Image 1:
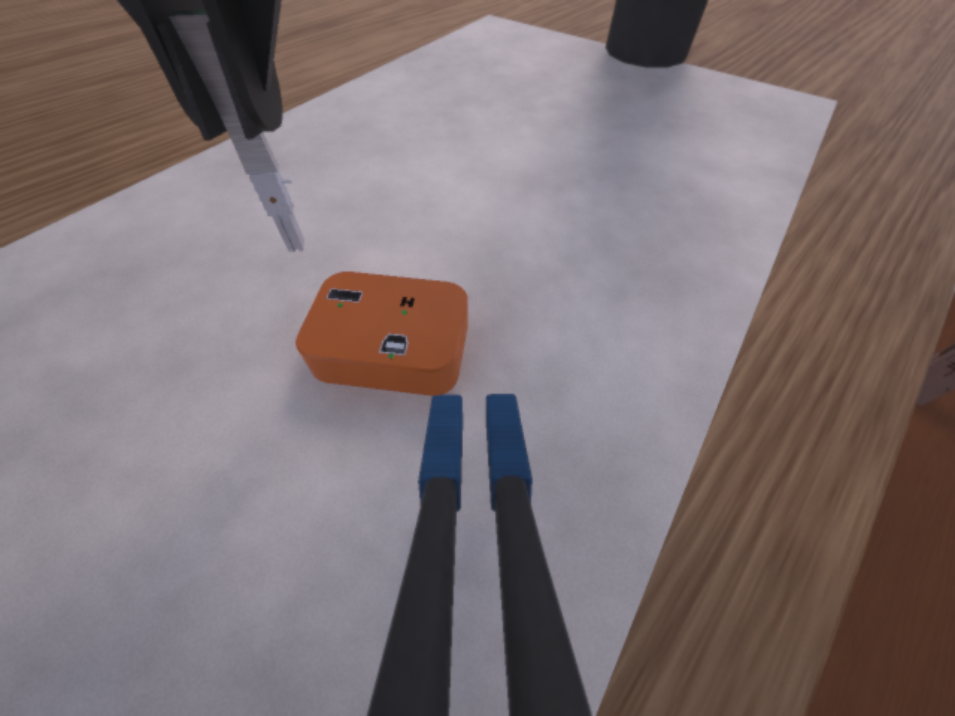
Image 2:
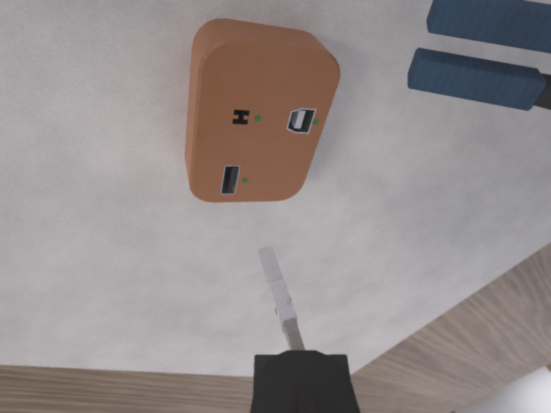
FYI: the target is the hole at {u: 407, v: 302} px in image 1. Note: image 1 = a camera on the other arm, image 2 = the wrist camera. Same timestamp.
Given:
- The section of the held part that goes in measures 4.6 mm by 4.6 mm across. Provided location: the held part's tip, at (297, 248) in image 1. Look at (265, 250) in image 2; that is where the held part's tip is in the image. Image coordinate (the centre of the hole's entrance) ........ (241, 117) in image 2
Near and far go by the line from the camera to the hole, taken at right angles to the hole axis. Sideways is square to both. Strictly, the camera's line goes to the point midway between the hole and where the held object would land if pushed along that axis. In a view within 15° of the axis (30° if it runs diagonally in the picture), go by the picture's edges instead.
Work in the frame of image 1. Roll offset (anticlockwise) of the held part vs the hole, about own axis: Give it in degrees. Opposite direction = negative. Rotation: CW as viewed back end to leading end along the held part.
17
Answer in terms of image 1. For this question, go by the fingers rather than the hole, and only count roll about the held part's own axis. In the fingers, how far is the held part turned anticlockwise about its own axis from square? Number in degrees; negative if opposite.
5
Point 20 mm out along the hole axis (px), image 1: (400, 262)
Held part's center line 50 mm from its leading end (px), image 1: (215, 63)
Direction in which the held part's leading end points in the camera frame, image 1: [-0.01, 0.57, 0.82]
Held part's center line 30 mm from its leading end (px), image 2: (294, 339)
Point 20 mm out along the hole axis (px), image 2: (256, 155)
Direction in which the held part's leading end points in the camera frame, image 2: [-0.27, -0.68, 0.68]
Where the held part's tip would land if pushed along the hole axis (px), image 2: (246, 192)
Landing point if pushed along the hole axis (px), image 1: (324, 306)
